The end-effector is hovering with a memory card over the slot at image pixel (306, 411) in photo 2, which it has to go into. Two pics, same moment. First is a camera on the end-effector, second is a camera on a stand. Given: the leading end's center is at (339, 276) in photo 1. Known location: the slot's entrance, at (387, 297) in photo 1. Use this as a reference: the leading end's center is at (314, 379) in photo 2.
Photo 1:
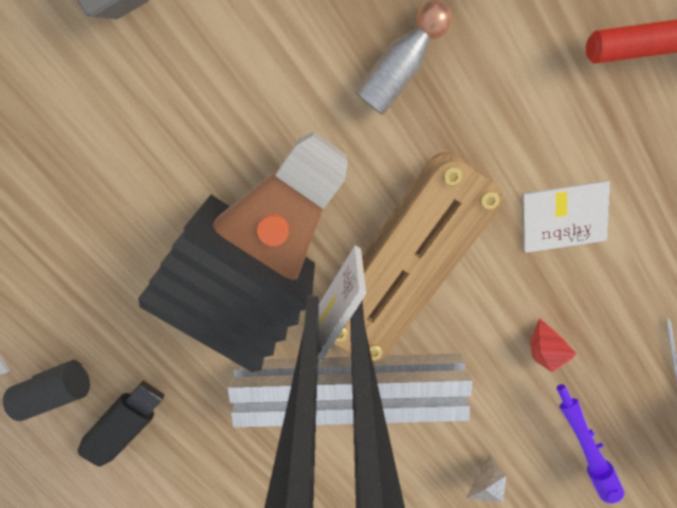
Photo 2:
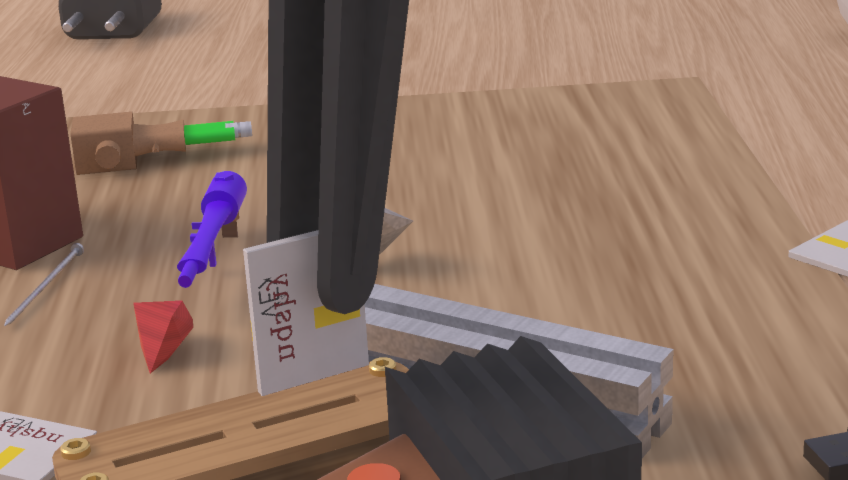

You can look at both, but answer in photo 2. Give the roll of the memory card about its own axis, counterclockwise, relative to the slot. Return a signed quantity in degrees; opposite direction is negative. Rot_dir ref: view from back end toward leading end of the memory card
3
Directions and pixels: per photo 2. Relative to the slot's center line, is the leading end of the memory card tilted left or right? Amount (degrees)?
0°
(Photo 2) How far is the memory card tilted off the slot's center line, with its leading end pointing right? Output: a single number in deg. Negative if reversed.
0
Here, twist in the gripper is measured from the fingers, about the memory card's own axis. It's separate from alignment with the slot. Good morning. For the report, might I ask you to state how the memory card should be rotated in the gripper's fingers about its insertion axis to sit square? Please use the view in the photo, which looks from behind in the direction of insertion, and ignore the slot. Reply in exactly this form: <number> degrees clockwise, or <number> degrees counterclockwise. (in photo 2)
29 degrees counterclockwise
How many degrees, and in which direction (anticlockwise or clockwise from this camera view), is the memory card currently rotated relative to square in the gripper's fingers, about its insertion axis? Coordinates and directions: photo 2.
29°, clockwise
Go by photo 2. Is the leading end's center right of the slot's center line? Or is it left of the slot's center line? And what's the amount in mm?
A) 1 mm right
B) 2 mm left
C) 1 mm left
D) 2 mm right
D
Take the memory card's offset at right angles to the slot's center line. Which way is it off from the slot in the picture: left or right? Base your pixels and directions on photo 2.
Right
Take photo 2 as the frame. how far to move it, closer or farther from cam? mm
farther, 27 mm
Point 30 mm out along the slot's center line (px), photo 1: (395, 339)
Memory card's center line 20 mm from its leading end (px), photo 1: (339, 305)
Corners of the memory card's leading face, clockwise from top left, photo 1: (354, 245), (360, 248), (324, 306), (319, 303)
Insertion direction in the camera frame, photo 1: [0.00, -0.39, 0.92]
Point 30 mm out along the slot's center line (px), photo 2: (296, 291)
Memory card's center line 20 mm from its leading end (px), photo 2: (306, 291)
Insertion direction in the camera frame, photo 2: [0.05, 0.92, 0.40]
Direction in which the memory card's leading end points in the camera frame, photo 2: [0.05, 0.92, 0.40]
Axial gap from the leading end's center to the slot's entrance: 23 mm
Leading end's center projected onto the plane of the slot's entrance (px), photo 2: (322, 472)
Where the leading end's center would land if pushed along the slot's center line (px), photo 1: (338, 250)
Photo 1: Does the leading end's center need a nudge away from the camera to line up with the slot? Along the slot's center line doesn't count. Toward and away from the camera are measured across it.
Yes
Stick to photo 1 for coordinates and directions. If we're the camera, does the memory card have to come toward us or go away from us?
away from us
